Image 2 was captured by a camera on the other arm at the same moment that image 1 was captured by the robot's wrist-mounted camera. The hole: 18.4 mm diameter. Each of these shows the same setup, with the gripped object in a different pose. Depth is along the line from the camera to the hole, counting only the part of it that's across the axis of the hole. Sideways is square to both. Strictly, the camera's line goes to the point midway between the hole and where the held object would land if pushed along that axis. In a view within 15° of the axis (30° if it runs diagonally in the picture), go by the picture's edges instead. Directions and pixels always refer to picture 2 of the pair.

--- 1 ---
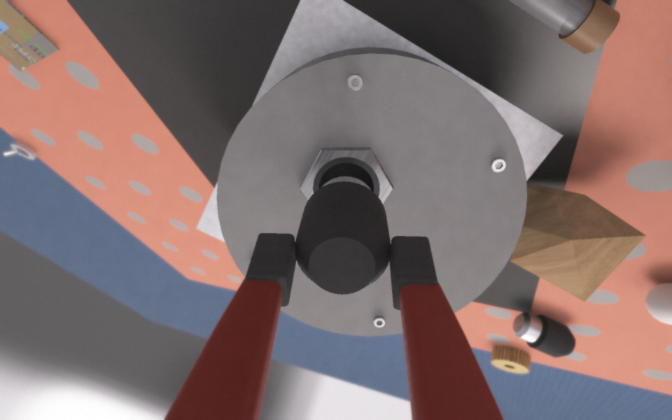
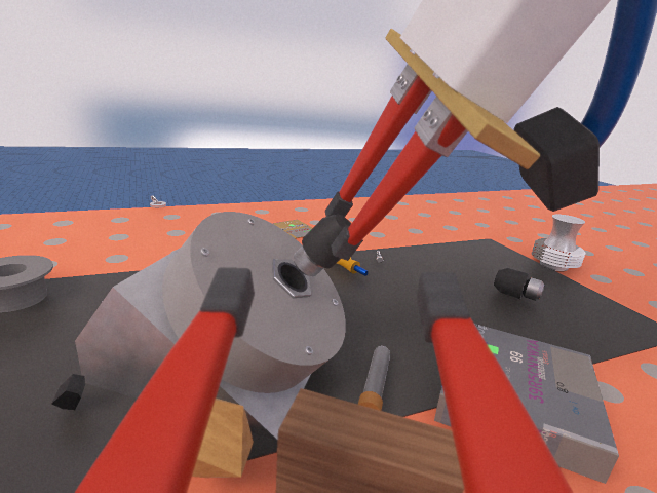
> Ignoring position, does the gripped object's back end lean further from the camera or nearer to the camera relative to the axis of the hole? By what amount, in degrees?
0°

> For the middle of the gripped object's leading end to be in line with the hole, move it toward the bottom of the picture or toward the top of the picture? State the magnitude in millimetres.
0 mm

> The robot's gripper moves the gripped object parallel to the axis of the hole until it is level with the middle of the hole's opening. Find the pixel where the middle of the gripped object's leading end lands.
(292, 276)

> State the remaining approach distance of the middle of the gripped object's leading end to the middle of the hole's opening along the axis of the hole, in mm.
10 mm

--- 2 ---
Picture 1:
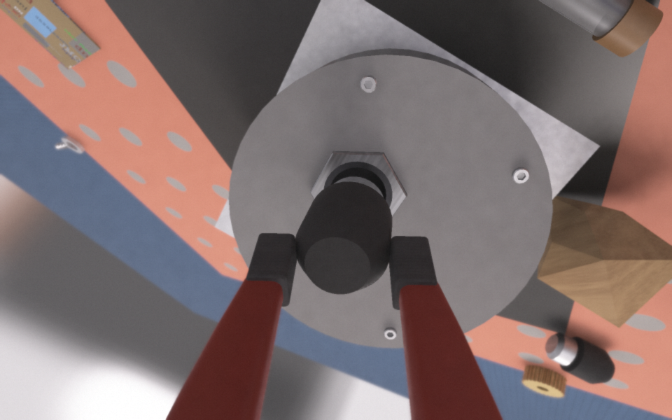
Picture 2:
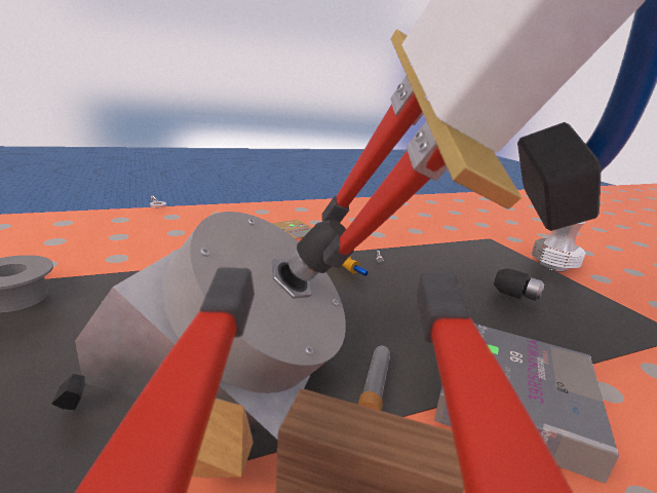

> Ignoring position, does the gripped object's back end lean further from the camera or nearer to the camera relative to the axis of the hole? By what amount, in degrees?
0°

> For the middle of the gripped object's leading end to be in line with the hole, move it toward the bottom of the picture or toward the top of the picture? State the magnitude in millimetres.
0 mm

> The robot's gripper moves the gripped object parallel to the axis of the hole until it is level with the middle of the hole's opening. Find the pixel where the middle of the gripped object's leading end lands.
(292, 276)

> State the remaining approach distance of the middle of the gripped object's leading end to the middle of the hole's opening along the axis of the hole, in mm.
5 mm

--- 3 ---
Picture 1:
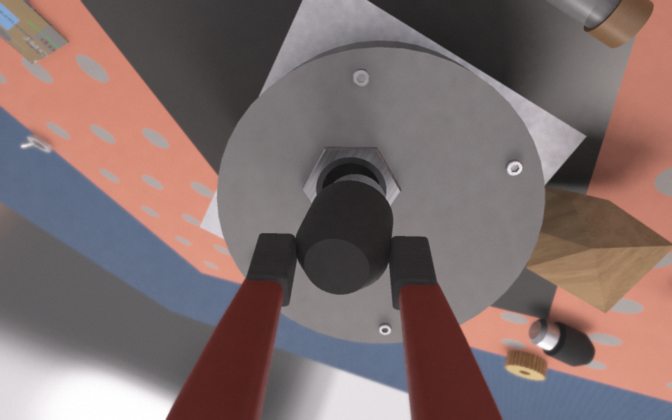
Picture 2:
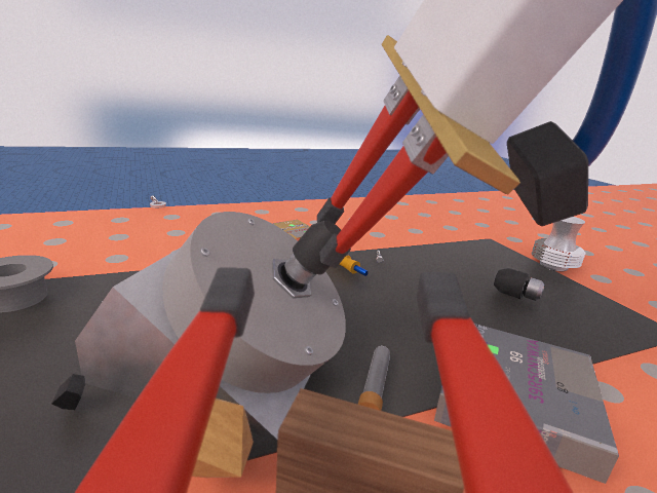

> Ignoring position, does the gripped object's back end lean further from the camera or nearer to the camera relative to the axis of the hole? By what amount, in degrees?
further, 3°

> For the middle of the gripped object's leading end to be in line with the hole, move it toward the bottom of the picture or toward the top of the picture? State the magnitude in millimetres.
0 mm

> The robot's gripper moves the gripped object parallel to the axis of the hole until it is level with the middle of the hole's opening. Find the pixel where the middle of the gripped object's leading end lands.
(291, 278)

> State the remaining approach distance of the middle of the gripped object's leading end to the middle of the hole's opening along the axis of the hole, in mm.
3 mm
